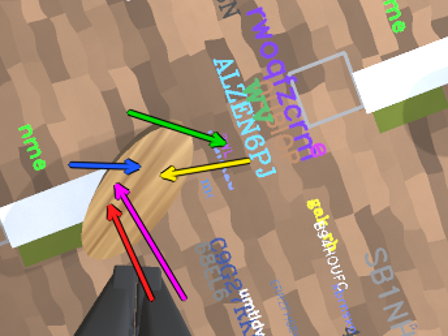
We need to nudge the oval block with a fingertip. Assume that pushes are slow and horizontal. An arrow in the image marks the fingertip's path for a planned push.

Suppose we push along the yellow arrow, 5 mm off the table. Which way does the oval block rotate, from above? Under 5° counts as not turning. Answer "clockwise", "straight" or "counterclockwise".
counterclockwise
